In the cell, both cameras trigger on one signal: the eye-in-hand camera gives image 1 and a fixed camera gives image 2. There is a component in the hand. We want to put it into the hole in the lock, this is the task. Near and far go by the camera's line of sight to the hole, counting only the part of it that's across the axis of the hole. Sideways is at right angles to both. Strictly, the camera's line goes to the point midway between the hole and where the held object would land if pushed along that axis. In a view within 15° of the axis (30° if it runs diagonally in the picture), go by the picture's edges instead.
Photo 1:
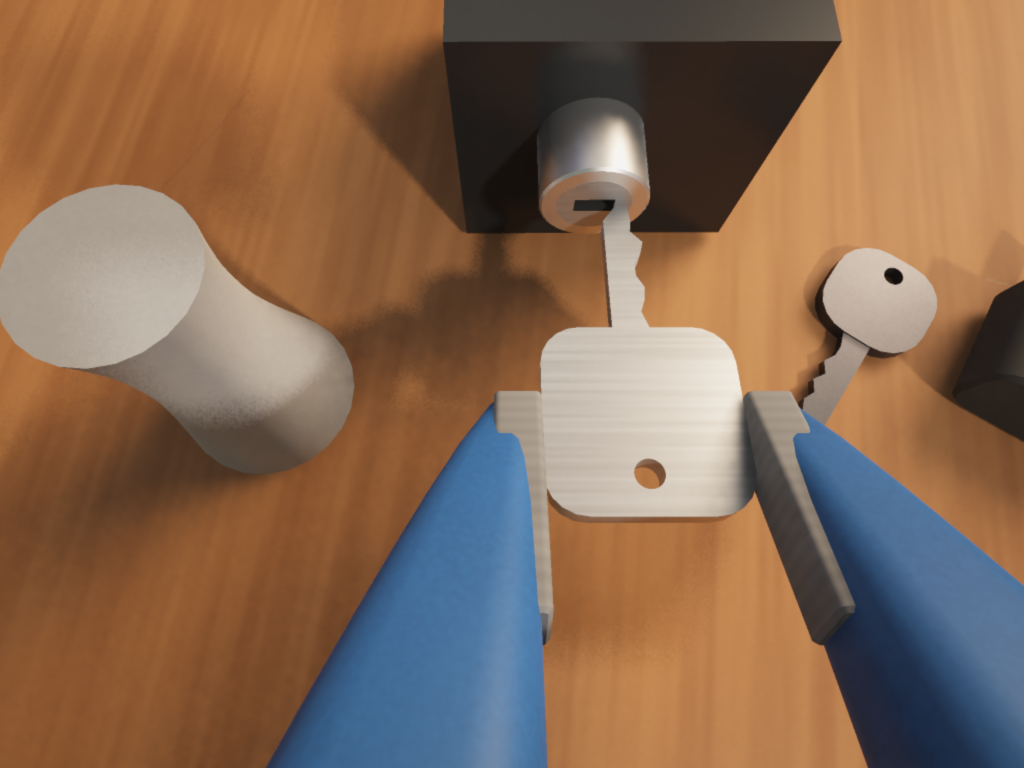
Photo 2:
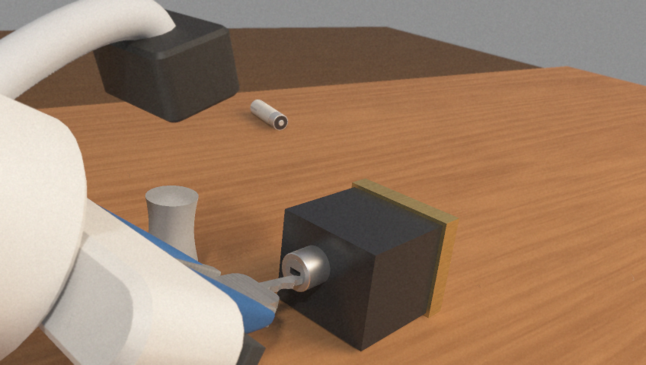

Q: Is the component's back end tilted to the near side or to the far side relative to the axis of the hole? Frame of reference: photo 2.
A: Near side

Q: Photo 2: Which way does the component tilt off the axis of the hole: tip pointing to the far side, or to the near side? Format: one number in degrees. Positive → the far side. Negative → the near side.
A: 5

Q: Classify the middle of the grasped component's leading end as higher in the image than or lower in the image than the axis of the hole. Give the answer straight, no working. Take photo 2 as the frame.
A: Lower

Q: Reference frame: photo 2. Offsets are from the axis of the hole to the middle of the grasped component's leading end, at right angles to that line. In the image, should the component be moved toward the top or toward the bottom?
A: Top

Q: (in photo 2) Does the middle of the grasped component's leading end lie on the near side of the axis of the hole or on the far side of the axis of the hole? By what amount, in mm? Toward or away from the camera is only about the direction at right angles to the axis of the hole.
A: 2.4 mm to the near side

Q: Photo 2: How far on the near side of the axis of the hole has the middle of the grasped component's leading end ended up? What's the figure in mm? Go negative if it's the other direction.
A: 2.4
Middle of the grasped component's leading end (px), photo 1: (619,212)
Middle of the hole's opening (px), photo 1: (593,205)
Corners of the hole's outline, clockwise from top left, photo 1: (574,199), (615,199), (612,210), (572,210)
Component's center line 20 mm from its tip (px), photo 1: (630,317)
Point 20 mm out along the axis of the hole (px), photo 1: (600,321)
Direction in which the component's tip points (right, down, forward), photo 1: [0.00, -0.91, 0.42]
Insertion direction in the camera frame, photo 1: [-0.01, -0.96, 0.28]
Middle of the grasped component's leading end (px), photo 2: (301,280)
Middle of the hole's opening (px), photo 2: (295,272)
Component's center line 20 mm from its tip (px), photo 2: (266,288)
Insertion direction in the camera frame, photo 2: [0.69, -0.20, 0.70]
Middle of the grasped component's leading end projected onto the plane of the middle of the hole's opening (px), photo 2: (301,279)
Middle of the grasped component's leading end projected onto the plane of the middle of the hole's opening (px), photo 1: (619,210)

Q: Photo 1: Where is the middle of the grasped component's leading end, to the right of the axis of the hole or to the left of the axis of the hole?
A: Right

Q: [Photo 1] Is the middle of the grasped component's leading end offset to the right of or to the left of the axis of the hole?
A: Right
